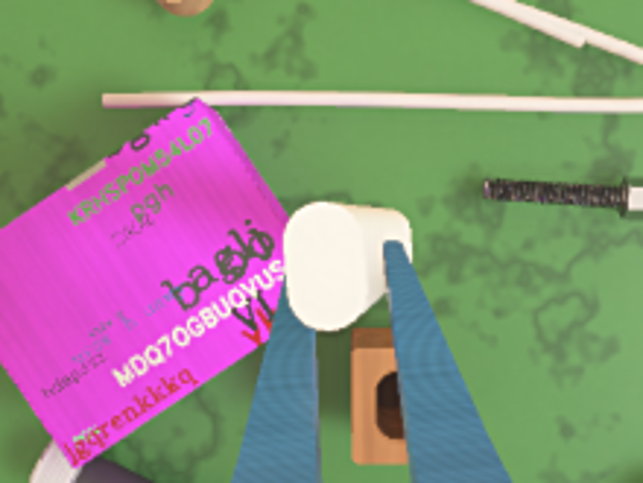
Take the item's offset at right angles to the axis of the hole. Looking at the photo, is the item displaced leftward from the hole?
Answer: Yes
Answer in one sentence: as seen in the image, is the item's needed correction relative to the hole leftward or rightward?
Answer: Its needed correction is rightward.
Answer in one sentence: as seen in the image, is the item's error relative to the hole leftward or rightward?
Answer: Its error is leftward.
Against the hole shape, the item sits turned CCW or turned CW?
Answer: CCW
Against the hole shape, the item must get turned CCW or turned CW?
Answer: CW
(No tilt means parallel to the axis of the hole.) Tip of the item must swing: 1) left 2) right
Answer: 1
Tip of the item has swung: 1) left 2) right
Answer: 2
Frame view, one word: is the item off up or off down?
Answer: up
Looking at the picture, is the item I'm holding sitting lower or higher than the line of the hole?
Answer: higher
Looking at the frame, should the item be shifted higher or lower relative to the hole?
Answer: Lower
